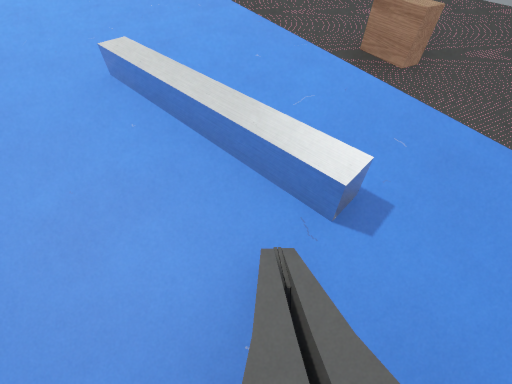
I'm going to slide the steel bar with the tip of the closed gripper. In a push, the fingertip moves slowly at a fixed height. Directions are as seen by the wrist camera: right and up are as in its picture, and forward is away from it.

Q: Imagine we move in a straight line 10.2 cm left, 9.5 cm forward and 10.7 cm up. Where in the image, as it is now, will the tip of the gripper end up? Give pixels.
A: (135, 88)

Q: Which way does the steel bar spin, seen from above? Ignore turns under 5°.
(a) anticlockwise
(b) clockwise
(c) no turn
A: c

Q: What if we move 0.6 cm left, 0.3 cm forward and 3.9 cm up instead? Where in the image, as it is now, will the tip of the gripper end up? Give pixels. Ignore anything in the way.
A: (263, 161)

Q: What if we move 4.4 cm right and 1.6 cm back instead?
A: (411, 270)
